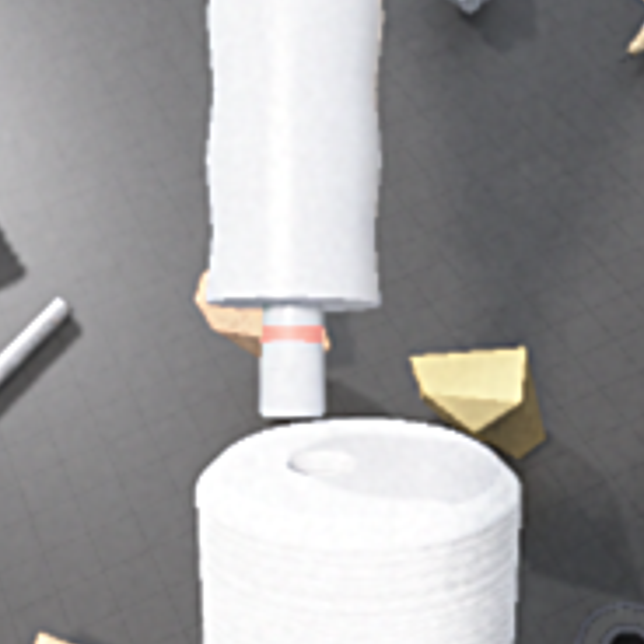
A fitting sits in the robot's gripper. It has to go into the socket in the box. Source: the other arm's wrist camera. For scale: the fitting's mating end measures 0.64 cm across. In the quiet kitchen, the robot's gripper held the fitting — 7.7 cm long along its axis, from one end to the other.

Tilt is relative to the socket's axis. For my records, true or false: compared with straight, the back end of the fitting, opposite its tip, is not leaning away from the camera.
False

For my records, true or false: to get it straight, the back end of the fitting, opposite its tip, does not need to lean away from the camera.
True

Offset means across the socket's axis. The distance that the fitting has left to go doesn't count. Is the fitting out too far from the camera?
Yes

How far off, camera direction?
4 mm too far from the camera.

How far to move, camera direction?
4 mm toward the camera.

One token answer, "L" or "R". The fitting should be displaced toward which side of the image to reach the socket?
R

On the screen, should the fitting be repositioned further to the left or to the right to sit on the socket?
It should be repositioned further to the right.

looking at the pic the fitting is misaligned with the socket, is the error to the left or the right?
to the left
